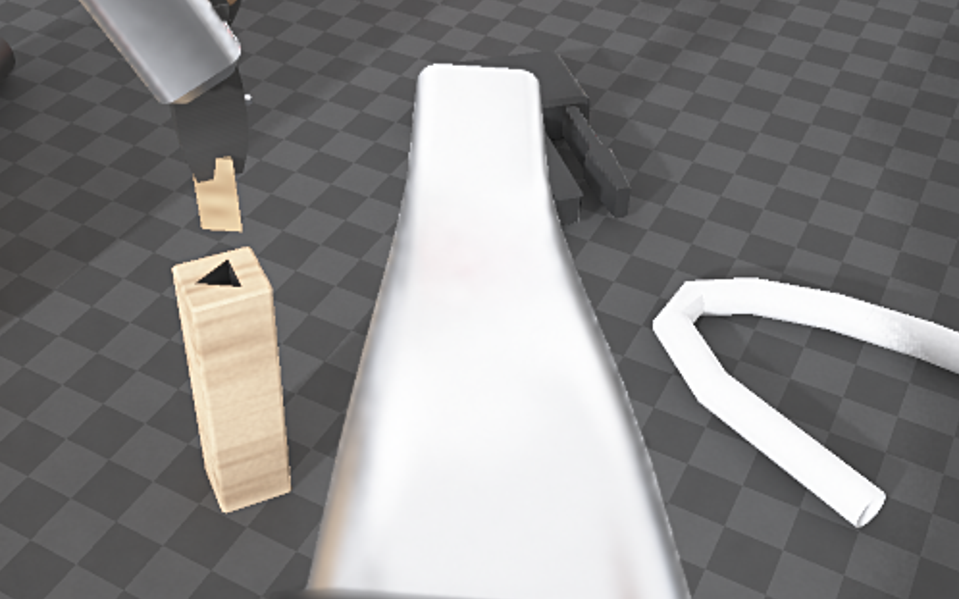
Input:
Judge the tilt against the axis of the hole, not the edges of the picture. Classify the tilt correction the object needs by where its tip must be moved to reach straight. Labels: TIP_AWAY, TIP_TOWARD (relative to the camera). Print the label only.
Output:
TIP_AWAY

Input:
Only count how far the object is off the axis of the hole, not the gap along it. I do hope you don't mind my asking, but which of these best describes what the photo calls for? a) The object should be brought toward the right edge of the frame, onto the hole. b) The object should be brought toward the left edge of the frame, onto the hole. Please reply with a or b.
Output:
b

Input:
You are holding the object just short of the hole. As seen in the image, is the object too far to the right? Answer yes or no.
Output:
Yes

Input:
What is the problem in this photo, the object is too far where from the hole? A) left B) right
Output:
B

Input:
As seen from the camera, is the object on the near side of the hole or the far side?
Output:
far

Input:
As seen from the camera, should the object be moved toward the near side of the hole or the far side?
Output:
near

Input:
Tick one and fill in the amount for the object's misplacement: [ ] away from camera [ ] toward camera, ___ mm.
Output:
Away from camera, 9 mm
